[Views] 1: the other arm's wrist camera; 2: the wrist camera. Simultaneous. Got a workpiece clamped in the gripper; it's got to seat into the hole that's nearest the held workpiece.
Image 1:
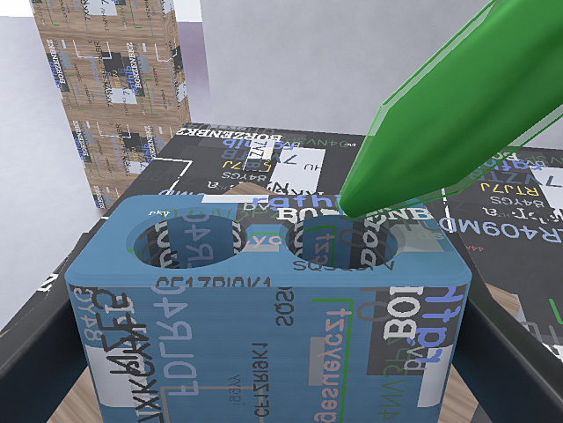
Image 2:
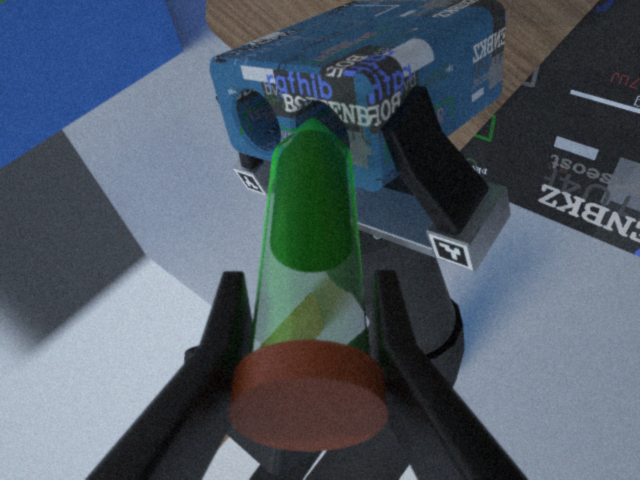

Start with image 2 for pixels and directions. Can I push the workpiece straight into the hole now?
Not yet. Tilt the workpiece's rear end 27° toward the top of the picture and 33° away from the viewer, pivoting on its tip. Shift the workpiece 3.8 mm toward the bottom of the picture and 3.6 mm away from the viewer. Then push it straight in.
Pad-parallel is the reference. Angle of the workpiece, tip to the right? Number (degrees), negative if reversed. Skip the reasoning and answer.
0
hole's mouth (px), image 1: [341, 233]
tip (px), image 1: [344, 211]
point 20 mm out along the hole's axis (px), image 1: [347, 147]
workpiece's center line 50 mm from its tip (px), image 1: [547, 40]
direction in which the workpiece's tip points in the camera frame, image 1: [-0.65, 0.60, 0.46]
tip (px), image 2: [312, 126]
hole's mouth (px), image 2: [318, 136]
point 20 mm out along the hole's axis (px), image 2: [277, 161]
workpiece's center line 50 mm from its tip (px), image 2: [311, 229]
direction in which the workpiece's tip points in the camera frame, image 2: [0.00, -0.70, 0.72]
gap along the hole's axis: 3.1 mm
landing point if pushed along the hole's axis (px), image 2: [319, 122]
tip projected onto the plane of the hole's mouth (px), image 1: [343, 223]
